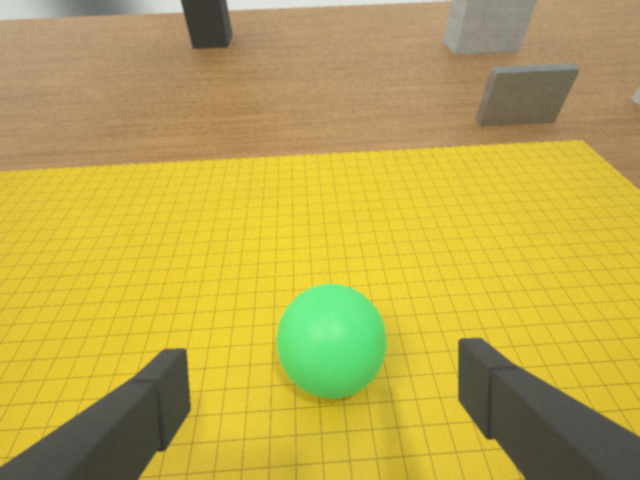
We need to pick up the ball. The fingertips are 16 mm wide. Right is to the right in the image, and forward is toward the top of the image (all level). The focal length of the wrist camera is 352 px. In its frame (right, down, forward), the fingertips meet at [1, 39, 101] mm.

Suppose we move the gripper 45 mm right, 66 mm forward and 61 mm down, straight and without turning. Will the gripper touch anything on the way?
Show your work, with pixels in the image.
Path of the gripper's tip: [323, 374] to [408, 302]
Height above the table: 81 mm to 21 mm
After 55 mm, a finger hits the ball at [292, 348].
Answer: Yes

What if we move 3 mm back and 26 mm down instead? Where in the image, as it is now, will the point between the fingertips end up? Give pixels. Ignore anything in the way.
[324, 417]

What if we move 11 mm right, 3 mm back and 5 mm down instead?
[360, 390]

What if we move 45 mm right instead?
[482, 373]

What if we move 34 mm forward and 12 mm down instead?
[323, 300]

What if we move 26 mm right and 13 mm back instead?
[423, 422]

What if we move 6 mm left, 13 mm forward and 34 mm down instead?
[309, 379]

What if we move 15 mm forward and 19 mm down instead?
[324, 355]

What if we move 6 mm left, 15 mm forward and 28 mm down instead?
[308, 367]
